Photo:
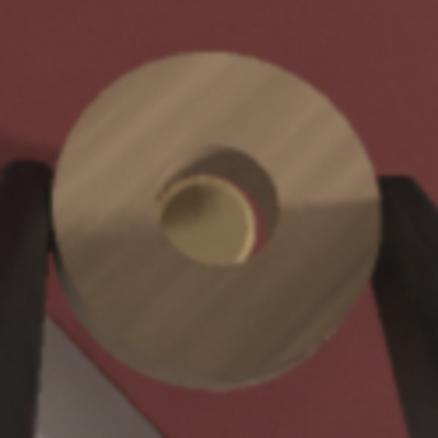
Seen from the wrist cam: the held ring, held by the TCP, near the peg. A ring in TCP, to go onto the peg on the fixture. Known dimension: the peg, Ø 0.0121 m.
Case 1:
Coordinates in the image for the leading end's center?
[207, 230]

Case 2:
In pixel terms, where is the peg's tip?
[203, 228]

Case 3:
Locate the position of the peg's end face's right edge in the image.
[248, 228]

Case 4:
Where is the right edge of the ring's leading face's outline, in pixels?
[361, 232]

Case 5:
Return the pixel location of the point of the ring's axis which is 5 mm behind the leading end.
[213, 216]

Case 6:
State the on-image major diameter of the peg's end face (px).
90 px

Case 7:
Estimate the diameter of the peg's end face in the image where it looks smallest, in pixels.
88 px

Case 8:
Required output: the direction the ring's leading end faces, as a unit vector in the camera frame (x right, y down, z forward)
[-0.09, 0.45, 0.89]

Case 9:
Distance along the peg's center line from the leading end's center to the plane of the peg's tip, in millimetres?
Can't tell exactly from nearly end-on: probably 8 to 26 mm. A look from the side would help.

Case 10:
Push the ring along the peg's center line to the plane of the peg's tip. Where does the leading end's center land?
[195, 228]

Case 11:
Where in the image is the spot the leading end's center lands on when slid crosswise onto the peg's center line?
[215, 230]

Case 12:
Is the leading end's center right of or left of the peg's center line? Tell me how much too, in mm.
left, 1 mm

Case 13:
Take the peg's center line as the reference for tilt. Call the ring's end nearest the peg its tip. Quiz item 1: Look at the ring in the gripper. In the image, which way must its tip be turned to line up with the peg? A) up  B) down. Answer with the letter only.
A

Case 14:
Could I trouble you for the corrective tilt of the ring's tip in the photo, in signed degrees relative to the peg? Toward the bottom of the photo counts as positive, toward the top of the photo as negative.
-18°

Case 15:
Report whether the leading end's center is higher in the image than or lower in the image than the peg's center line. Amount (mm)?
0 mm
